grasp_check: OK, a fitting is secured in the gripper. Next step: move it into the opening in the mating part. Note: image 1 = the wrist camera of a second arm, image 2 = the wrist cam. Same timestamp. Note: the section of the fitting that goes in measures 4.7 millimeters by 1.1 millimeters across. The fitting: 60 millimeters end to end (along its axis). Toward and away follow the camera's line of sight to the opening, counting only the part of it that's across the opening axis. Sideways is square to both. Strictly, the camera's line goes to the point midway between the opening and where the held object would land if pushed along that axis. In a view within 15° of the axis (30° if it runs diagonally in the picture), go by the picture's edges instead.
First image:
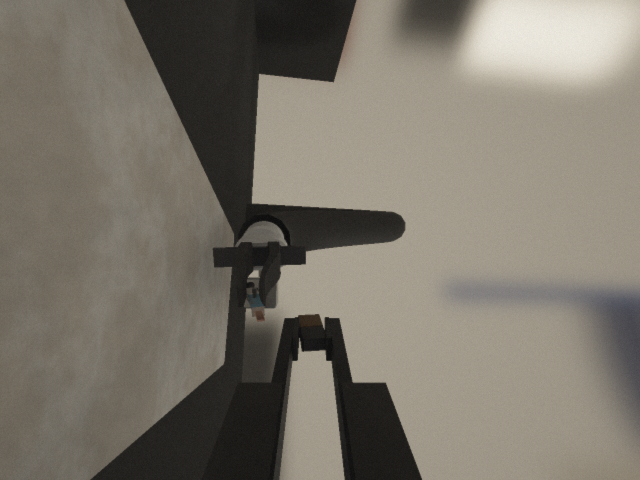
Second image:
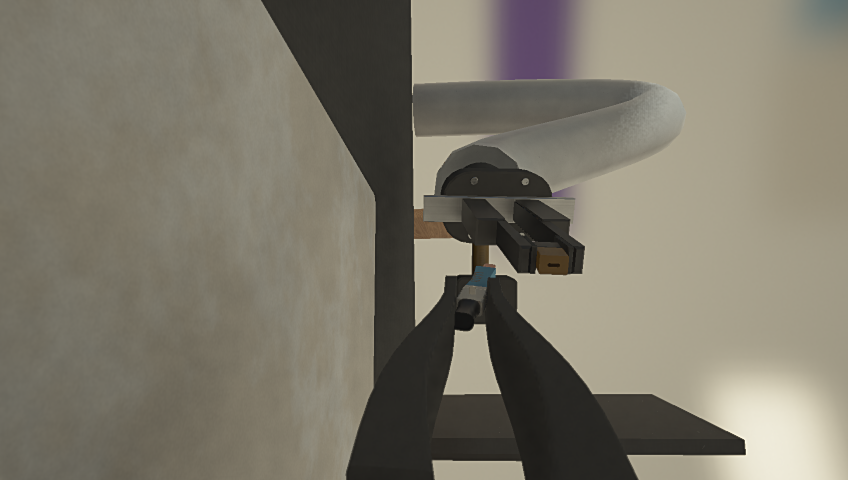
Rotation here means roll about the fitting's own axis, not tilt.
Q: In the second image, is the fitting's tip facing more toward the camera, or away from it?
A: Away
